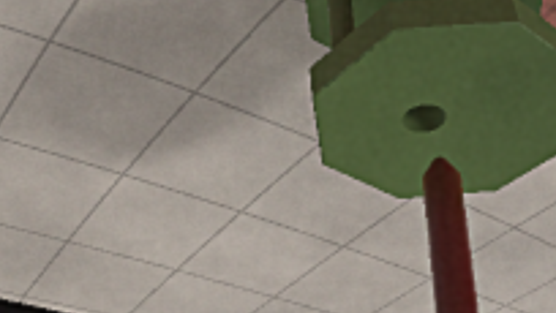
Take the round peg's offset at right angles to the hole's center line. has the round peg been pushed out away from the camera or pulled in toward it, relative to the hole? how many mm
pulled in toward the camera, 9 mm

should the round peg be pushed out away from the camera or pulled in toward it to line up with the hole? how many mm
pushed out away from the camera, 9 mm

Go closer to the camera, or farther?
Farther.

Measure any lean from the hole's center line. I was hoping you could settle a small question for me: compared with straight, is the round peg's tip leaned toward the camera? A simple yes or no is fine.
No

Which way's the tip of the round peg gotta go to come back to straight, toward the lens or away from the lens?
Toward

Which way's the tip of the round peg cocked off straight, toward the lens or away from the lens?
Away

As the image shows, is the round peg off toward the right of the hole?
Yes

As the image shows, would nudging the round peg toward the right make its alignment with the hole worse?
Yes

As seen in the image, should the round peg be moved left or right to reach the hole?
Left

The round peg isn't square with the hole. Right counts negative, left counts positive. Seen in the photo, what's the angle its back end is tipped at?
2°
